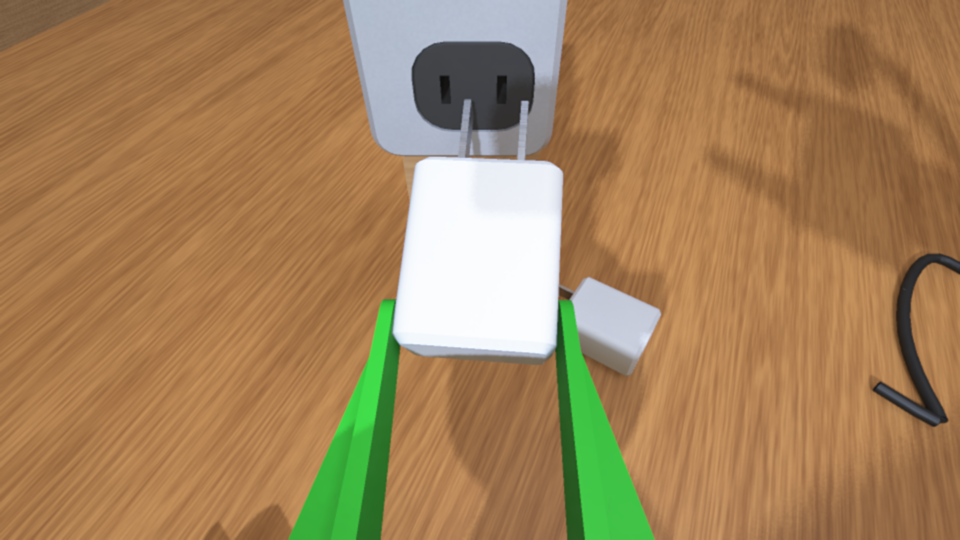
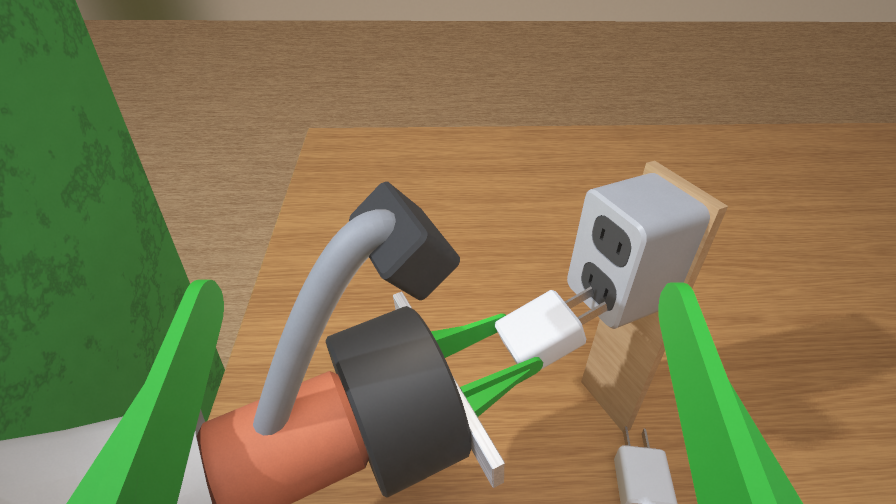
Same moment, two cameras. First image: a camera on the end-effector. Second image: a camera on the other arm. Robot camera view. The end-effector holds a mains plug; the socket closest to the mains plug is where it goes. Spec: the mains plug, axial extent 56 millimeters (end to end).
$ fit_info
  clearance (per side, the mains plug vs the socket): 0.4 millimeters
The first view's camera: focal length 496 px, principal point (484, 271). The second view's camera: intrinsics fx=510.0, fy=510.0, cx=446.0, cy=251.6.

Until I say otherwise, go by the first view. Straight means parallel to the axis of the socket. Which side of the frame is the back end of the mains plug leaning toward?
Left
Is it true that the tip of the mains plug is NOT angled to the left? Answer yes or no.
yes
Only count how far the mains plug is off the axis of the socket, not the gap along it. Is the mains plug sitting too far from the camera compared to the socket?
Yes
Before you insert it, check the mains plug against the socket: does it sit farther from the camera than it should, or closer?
Farther
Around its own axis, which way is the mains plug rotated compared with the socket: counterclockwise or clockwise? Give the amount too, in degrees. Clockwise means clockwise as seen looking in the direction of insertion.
2° counterclockwise
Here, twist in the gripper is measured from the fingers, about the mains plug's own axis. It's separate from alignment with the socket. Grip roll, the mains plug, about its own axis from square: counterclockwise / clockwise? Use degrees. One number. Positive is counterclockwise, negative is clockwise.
3
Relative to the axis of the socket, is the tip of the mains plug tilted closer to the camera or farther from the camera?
Closer
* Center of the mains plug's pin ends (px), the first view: (496, 107)
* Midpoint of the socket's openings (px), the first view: (473, 90)
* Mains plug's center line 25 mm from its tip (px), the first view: (488, 208)
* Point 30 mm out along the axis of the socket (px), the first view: (469, 175)
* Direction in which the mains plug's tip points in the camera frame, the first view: [0.08, -0.95, 0.30]
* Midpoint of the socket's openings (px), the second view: (598, 286)
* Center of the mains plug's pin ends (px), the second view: (599, 297)
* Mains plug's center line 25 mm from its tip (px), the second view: (559, 321)
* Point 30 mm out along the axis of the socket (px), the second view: (552, 302)
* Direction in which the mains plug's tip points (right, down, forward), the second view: [0.87, -0.50, 0.03]
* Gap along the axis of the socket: 0.2 cm
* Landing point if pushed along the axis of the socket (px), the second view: (603, 296)
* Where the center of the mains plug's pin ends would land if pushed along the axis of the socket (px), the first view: (496, 101)
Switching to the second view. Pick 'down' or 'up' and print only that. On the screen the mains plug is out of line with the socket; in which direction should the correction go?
up
